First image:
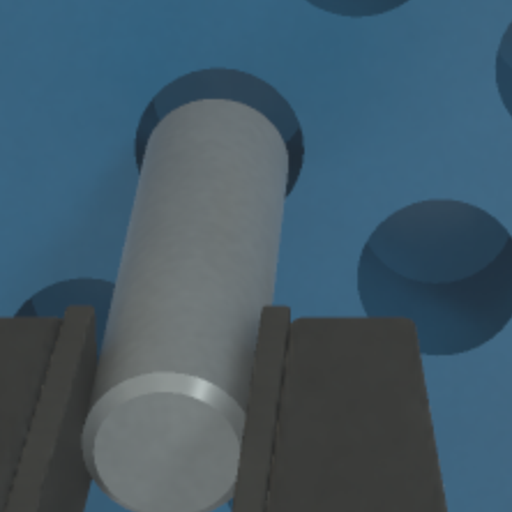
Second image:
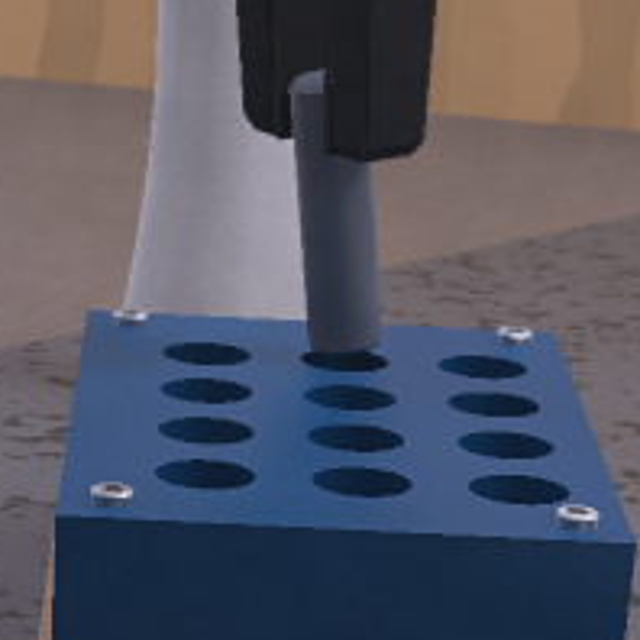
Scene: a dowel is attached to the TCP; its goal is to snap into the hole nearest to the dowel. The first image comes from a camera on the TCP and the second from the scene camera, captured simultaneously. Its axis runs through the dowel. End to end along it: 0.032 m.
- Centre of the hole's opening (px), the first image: [219, 148]
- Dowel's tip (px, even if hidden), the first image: [217, 157]
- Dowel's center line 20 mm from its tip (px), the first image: [188, 329]
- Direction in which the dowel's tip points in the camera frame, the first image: [0.00, -0.37, 0.93]
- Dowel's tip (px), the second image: [346, 345]
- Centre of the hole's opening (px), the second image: [344, 360]
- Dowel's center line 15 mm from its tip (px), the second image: [337, 222]
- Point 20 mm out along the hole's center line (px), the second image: [357, 192]
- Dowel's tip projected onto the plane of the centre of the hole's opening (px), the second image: [345, 360]
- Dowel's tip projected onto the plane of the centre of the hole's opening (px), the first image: [219, 148]
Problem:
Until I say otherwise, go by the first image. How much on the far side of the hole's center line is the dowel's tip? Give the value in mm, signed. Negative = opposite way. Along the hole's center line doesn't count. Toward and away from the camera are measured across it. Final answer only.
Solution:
0
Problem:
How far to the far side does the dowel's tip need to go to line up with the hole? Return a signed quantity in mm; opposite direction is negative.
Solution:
0
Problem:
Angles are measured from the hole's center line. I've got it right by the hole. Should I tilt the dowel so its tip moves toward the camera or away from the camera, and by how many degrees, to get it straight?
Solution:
Tip away from the camera, 8.9°
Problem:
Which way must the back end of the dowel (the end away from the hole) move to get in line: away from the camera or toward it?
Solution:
Toward it
